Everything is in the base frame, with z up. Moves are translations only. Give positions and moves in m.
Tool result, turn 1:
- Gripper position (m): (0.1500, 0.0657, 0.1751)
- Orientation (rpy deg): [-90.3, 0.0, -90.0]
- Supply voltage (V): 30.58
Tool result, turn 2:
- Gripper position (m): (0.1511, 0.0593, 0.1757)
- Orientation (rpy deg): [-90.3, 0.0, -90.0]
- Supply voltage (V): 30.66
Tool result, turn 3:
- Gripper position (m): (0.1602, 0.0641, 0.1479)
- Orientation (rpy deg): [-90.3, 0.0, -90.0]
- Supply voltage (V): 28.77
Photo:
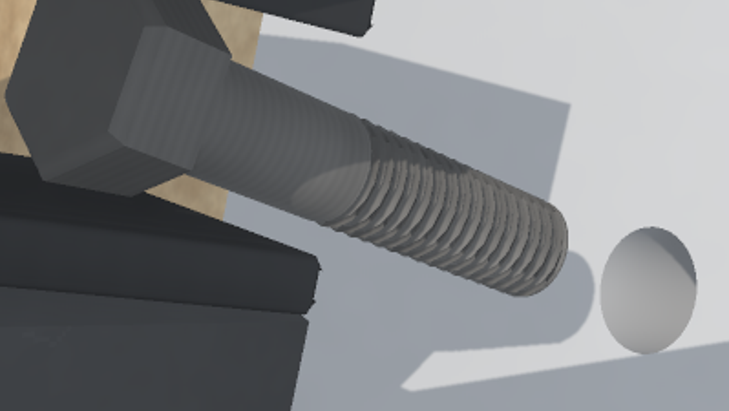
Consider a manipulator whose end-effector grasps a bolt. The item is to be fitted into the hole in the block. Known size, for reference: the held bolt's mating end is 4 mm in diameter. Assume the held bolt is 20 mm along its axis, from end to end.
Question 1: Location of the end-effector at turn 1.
(0.1500, 0.0657, 0.1751)
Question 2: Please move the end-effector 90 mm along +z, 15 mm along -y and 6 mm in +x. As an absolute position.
(0.1662, 0.0491, 0.2379)
